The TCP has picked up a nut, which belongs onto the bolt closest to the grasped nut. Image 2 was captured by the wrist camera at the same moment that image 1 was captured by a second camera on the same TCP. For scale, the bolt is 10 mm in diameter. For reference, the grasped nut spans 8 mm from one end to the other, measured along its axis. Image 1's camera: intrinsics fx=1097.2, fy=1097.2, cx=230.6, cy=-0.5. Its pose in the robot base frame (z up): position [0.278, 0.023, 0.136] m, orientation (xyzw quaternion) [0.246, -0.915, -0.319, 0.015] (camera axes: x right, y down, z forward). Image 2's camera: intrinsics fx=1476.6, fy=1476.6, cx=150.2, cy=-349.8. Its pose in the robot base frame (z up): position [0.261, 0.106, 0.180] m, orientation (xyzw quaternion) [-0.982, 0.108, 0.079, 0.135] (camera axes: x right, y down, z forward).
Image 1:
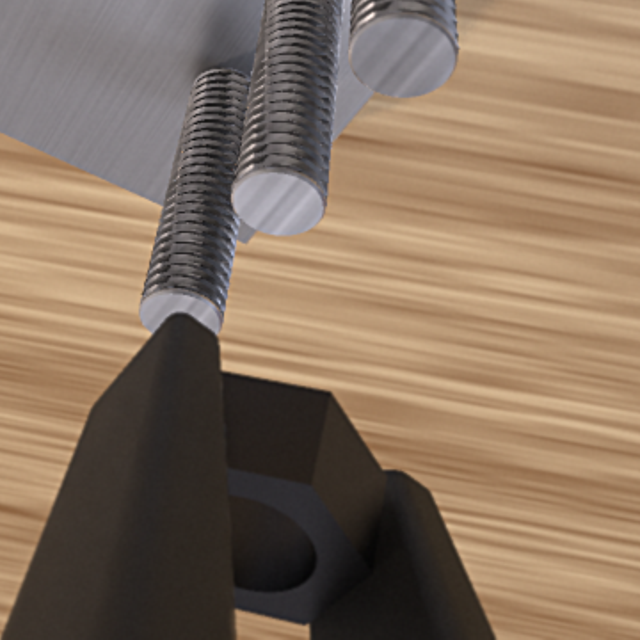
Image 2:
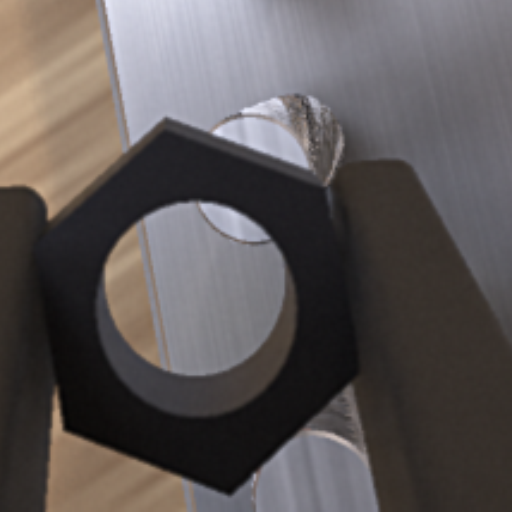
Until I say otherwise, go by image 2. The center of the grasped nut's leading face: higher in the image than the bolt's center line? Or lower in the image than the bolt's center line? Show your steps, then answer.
Leading end at (194, 278), bolt at (251, 178)
Gap along the axis ≈ 27.8 mm
Pushed straight on, it lands at (251, 221)
Its miss has a component of 42.2 px toward the bottom of the picture
Scale that way ≈ 13.81 px/mm
Offset = 42.2 / 13.81 = 3.1 mm
Final answer: lower
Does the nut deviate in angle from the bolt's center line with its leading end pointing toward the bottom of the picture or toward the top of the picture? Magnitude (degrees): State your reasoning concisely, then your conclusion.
Leading end at (194, 278)
10 mm back along its center line: (196, 313)
If it were straight, that would be at (165, 308)
The difference has a component of 5.1 px toward the bottom of the picture
At about 20.71 px/mm, that's 5.1 / 20.71 = 0.2 mm
Its rear end leans asin(0.2 / 10) = 1° that way, so its leading end points toward the top of the picture
Final answer: up, 1°
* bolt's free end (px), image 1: (278, 205)
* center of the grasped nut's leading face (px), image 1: (269, 448)
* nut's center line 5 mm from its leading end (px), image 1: (255, 503)
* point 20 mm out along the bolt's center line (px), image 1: (255, 377)
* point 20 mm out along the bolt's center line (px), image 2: (214, 207)
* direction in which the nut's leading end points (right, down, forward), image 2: [0.02, 0.23, 0.97]
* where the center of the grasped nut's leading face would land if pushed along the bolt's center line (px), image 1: (298, 190)
